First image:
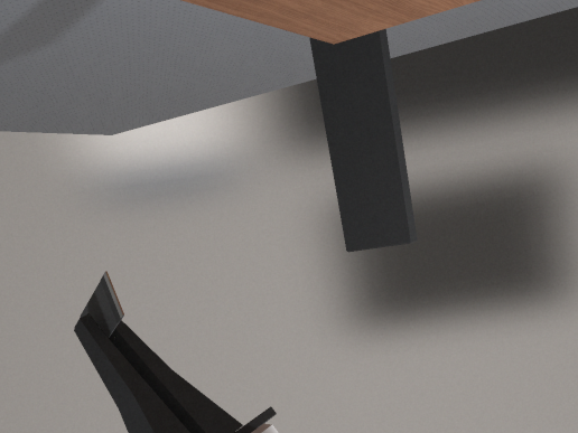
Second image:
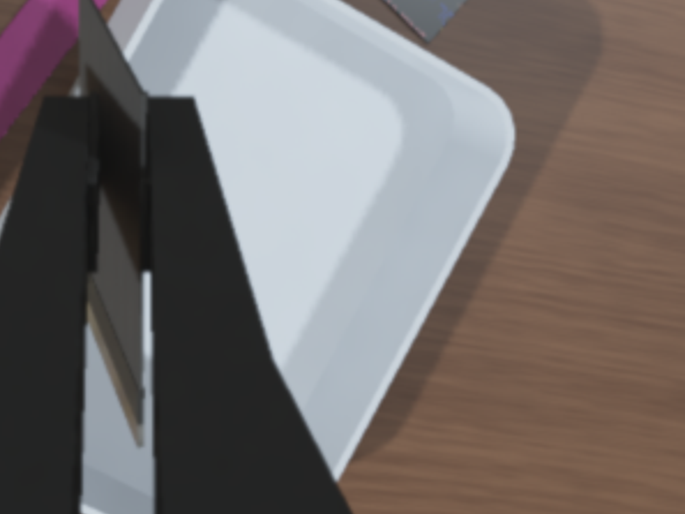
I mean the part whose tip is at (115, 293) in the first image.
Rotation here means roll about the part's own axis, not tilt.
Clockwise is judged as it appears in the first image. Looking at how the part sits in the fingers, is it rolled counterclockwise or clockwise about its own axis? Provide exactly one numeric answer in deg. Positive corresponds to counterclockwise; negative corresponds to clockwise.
-16.7
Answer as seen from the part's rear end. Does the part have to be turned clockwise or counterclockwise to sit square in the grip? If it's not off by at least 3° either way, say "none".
Clockwise
